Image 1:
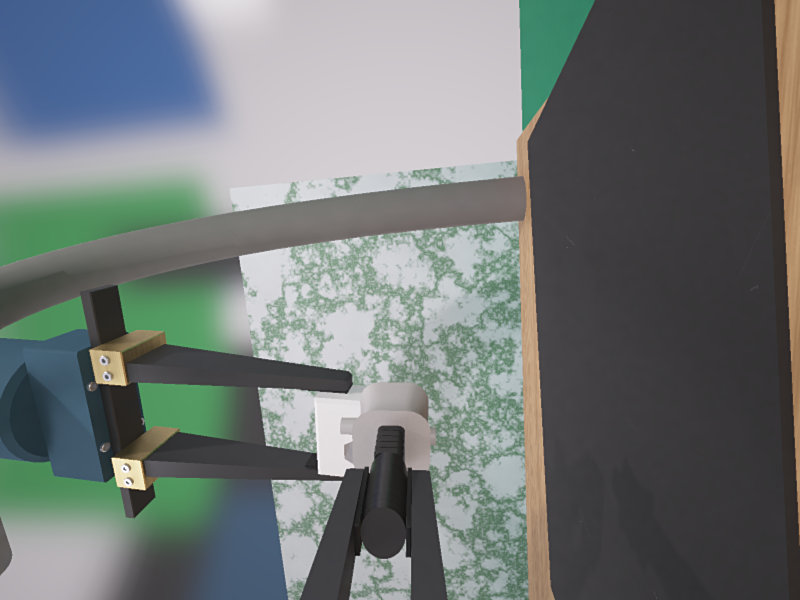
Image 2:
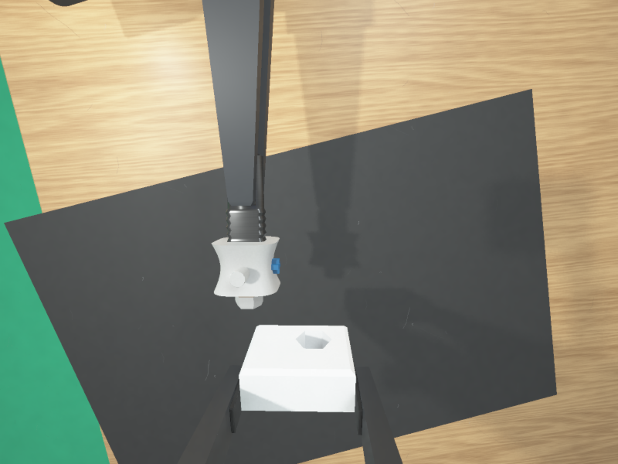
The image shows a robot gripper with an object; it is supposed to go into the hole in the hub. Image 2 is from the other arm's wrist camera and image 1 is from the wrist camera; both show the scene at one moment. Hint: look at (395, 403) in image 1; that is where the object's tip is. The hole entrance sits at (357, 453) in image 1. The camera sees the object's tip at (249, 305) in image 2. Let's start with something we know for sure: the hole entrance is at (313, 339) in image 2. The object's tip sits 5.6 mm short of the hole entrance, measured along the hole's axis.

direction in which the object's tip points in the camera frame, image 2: [0.01, 0.99, 0.12]
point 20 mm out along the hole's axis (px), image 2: (313, 293)
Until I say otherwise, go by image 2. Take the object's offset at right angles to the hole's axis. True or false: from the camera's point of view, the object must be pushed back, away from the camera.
False
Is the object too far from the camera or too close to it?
Too far from the camera, by 21.9 mm.
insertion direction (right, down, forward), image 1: [0.14, -0.25, 0.96]
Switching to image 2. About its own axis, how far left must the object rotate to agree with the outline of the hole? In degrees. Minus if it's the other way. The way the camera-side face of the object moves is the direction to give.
0
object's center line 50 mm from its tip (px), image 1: (387, 487)
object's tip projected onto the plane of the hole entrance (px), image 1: (397, 397)
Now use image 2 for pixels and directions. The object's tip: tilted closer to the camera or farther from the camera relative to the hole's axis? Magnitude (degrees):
closer, 6°
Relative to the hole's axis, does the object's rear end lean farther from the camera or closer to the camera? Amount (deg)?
farther, 6°
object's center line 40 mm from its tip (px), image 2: (246, 218)
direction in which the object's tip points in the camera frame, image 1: [0.03, -0.25, 0.97]
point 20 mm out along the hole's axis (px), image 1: (345, 483)
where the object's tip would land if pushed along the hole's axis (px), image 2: (250, 316)
